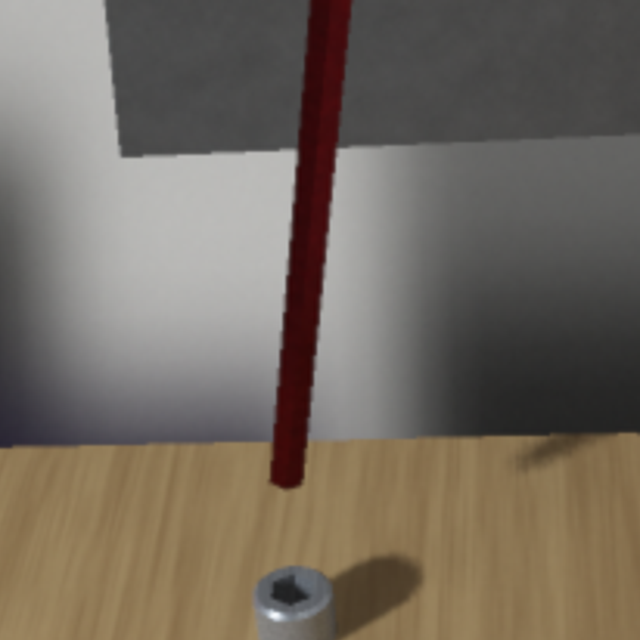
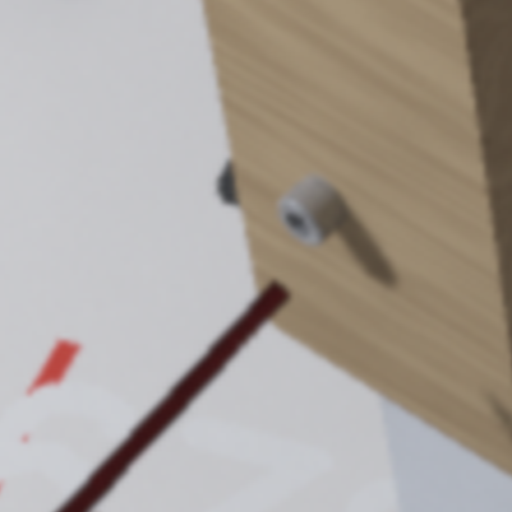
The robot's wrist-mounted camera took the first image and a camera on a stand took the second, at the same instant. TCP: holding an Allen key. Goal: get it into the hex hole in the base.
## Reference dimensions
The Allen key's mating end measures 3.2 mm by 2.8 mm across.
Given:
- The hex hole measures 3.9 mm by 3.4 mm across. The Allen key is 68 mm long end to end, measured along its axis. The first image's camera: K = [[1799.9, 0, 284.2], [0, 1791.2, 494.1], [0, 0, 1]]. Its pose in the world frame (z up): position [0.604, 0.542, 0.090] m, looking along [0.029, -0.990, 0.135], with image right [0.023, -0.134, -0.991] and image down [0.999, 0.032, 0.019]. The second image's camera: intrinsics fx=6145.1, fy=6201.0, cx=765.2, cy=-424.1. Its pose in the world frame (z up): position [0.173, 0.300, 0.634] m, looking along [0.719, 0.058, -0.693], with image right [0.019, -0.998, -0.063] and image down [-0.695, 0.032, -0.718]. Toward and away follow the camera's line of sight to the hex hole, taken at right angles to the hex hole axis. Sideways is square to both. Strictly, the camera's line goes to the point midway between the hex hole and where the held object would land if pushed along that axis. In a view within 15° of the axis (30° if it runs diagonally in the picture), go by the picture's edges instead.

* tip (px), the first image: [286, 479]
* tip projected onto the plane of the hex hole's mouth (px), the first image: [295, 551]
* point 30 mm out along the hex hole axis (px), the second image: [114, 397]
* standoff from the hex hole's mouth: 7.9 mm
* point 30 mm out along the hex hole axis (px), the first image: [251, 285]
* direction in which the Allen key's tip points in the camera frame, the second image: [0.64, -0.67, 0.38]
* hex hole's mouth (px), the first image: [292, 589]
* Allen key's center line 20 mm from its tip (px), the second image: [159, 419]
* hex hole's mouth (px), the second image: [297, 224]
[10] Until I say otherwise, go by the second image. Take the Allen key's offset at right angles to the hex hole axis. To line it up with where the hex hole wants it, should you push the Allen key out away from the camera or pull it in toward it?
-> Push out
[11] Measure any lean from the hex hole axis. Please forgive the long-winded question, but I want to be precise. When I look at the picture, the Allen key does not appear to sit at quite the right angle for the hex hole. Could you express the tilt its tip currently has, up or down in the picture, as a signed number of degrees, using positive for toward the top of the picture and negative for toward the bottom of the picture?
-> +3°
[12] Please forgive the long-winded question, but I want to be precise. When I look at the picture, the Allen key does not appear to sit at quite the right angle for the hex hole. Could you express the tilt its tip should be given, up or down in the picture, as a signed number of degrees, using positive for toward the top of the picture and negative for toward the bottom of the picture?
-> -3°
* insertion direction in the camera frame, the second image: [0.63, -0.57, 0.53]
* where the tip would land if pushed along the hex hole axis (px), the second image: [329, 243]
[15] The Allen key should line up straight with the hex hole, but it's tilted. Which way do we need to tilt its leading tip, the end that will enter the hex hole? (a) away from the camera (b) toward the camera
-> a
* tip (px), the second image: [282, 288]
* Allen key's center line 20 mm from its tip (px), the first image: [304, 282]
